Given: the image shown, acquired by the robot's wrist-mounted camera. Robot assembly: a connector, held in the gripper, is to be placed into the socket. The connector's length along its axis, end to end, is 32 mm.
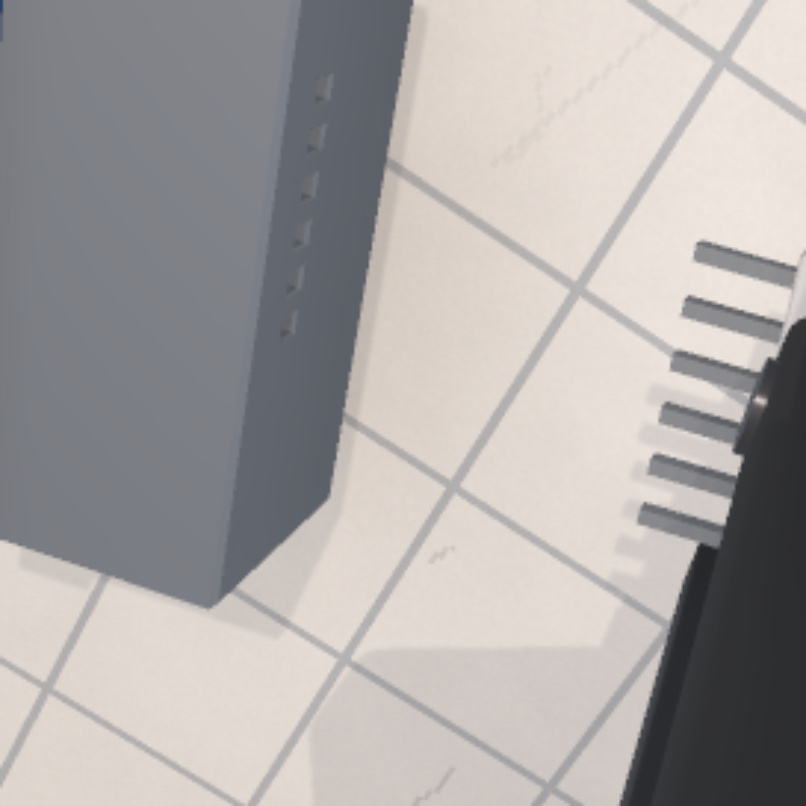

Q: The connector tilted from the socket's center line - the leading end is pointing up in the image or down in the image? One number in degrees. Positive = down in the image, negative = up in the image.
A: 2.1
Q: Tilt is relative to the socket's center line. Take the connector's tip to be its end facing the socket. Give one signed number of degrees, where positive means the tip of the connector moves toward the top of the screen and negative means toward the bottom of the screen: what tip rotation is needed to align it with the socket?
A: 2.1
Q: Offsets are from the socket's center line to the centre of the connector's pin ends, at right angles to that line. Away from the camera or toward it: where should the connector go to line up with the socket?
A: Away from it
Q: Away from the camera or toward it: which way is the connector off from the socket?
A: toward
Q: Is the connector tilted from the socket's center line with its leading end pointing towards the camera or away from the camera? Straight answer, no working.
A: Away
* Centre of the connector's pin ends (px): (667, 386)
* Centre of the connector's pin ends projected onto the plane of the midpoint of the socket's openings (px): (224, 239)
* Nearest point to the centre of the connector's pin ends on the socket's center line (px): (702, 343)
